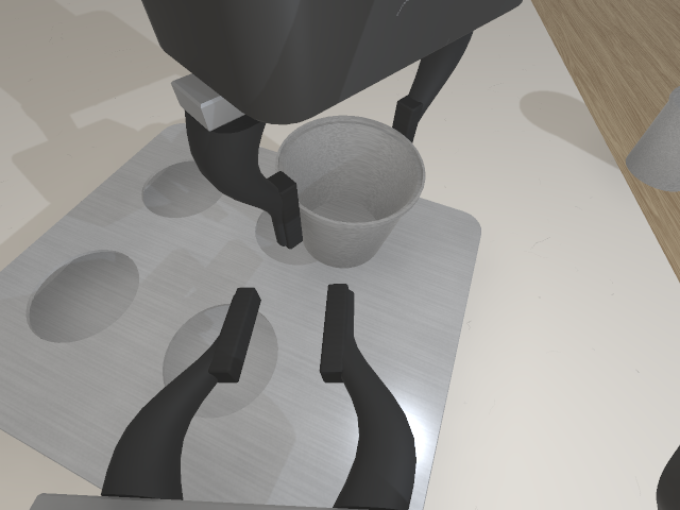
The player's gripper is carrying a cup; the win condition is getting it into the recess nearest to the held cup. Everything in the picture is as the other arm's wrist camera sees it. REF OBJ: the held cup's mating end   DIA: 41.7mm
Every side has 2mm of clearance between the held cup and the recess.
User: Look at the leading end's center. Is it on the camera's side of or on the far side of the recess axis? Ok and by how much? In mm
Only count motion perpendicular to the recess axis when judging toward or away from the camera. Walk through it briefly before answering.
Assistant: Leading end at x=341, y=232, recess at x=299, y=227
Gap along the axis ≈ 1.3 mm
Pushed straight in, it lands at x=341, y=233
Its miss has a component of 7.5 px towards the camera
Scale that way ≈ 1.54 px/mm
Offset = 7.5 / 1.54 = 4.9 mm
Final answer: Camera's side, 4.9 mm
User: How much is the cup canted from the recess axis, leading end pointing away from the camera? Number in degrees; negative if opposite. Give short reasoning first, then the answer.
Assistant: Leading end at x=341, y=232
30 mm back along its center line: x=347, y=193
If it were straight, that would be at x=344, y=191
The difference has a component of 2.1 px towards the camera
At about 1.71 px/mm, that's 2.1 / 1.71 = 1.2 mm
Its rear end leans asin(1.2 / 30) = 2° that way, so its leading end points away from the camera
Final answer: 2
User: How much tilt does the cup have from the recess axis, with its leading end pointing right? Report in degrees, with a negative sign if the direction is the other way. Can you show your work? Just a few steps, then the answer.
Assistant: Leading end at x=341, y=232
30 mm back along its center line: x=347, y=193
If it were straight, that would be at x=344, y=191
The difference has a component of 2.4 px right
At about 2.29 px/mm, that's 2.4 / 2.29 = 1.0 mm
Its rear end leans asin(1.0 / 30) = 2° that way, so its leading end points left
Final answer: -2
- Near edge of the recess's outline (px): x=299, y=265
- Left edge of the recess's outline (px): x=255, y=228
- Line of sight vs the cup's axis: 34°
